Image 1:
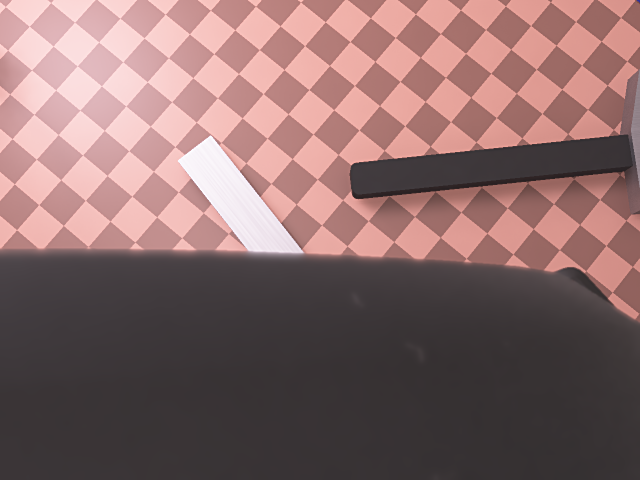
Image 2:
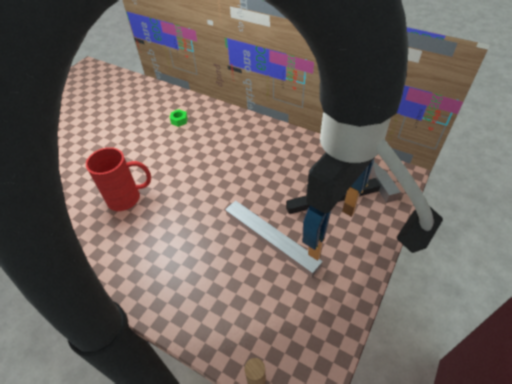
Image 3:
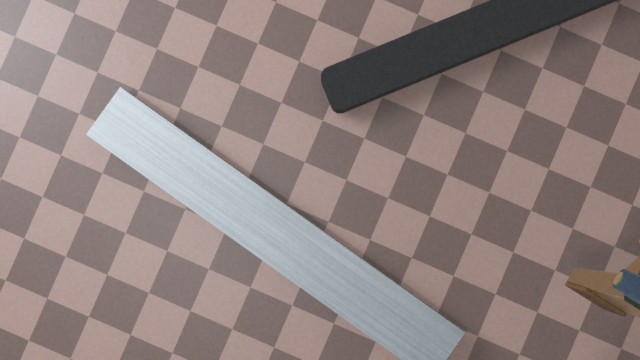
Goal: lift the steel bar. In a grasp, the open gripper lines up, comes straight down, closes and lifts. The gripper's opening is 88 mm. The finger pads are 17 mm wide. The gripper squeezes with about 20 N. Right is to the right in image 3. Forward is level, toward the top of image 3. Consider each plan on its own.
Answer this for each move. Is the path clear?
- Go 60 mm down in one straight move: Yes
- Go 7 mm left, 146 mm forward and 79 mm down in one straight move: Yes
